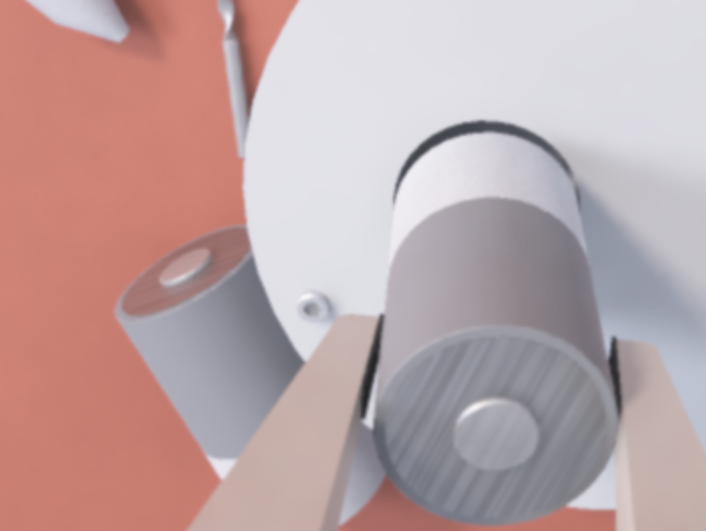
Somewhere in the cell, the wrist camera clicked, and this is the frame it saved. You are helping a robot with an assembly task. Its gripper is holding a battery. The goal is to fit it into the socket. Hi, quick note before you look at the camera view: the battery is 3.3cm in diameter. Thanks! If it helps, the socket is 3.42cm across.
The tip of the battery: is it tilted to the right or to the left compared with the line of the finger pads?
Left
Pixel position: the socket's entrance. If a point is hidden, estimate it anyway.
(486, 206)
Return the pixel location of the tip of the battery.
(486, 215)
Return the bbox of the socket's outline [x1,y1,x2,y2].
[393, 120, 580, 287]
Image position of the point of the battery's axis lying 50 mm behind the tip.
(494, 382)
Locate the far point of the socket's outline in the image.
(477, 286)
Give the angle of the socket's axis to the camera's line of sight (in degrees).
28°
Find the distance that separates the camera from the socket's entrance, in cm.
22.3 cm
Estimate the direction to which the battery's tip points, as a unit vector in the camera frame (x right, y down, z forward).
[-0.06, -0.39, 0.92]
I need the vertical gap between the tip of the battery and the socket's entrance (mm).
2.6 mm
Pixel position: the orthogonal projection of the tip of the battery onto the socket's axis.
(486, 213)
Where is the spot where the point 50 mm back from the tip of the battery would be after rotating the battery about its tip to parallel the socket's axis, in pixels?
(466, 380)
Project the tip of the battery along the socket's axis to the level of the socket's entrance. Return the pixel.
(487, 208)
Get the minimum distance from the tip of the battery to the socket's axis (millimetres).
0.5 mm
